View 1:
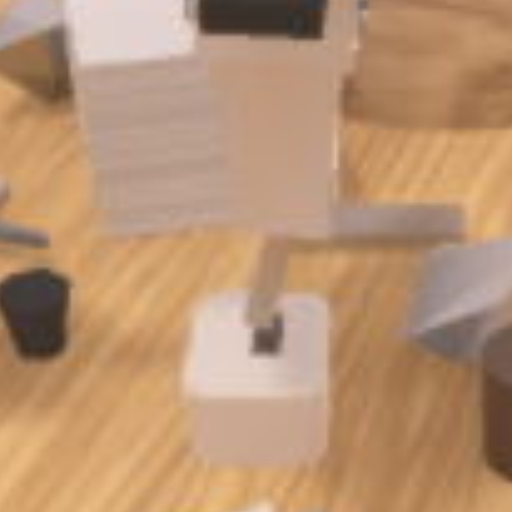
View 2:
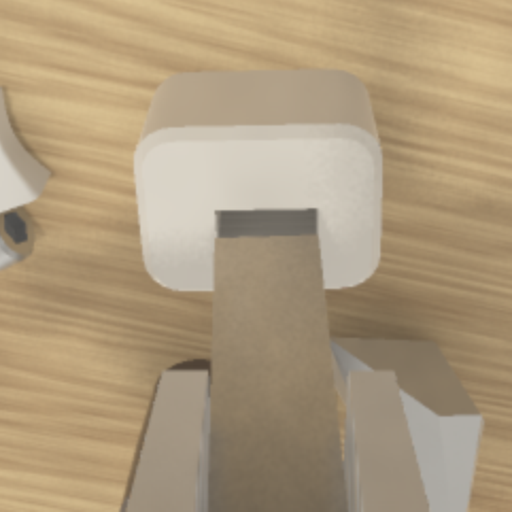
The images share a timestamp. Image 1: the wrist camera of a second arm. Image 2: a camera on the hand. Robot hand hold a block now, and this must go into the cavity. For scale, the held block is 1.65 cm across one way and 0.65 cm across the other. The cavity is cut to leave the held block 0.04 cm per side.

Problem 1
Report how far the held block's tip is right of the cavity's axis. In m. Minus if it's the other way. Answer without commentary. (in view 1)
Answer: -0.0017
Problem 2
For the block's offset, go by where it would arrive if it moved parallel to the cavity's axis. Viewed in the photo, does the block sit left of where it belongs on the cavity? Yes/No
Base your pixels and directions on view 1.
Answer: Yes
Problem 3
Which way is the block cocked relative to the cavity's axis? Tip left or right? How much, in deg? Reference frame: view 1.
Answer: left, 16°
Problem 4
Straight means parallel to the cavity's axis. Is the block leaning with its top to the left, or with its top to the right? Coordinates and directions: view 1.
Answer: Top to the right
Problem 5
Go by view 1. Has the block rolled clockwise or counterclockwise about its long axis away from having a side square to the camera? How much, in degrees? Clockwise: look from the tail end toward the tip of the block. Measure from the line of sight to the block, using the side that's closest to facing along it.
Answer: Unclear from this view: probably between 9° clockwise and 20° counterclockwise. A closer look or another angle would help.
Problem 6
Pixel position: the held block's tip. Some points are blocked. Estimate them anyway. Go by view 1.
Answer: (258, 311)
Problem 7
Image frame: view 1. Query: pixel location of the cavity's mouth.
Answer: (267, 334)
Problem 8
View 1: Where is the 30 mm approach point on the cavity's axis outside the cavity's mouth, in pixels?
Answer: (261, 225)
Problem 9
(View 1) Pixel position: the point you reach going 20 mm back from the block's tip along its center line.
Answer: (279, 239)
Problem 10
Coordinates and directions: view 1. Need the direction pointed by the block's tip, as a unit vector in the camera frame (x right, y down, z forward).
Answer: [-0.26, 0.78, 0.57]
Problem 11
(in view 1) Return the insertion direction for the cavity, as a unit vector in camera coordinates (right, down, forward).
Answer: [0.01, 0.79, 0.62]
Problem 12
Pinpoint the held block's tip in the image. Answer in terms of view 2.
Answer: (266, 244)
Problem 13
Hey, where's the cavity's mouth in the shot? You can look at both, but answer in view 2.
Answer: (266, 227)
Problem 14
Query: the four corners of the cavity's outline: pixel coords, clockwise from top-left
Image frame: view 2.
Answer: (214, 210), (317, 208), (317, 244), (217, 246)
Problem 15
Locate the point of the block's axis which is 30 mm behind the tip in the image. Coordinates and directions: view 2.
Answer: (274, 439)
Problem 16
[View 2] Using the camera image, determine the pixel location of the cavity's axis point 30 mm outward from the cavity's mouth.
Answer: (263, 368)
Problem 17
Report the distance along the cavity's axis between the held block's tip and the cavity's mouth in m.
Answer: 0.0065 m
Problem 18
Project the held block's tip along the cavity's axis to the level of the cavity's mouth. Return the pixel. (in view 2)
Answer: (267, 219)
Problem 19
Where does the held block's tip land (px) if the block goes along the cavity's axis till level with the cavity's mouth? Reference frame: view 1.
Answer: (260, 334)
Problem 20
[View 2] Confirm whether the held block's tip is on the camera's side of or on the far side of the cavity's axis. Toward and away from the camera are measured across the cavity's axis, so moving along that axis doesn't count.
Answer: camera's side
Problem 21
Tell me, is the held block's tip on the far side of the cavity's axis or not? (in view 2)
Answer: no
